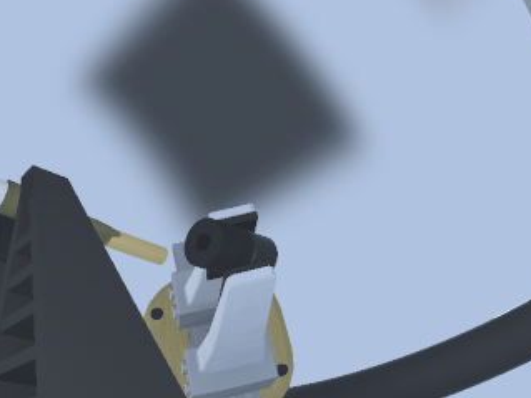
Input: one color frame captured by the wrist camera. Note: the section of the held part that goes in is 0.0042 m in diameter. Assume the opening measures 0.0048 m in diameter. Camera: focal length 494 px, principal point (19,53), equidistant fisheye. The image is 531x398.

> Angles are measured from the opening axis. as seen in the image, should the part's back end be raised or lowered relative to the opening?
it should be lowered.

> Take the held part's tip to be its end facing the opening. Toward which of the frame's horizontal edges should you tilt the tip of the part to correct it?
Toward the top edge

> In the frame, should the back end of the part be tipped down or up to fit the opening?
down

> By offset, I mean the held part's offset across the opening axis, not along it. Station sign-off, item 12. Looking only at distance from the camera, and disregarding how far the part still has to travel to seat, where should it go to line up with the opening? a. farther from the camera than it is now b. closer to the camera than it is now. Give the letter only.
b

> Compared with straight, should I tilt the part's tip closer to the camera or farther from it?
Farther from the camera.

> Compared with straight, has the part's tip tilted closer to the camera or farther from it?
Closer to the camera.

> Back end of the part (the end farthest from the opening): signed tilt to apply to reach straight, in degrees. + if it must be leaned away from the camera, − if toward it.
-11°

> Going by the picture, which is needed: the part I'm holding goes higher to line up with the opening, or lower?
higher

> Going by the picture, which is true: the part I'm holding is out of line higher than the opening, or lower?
lower
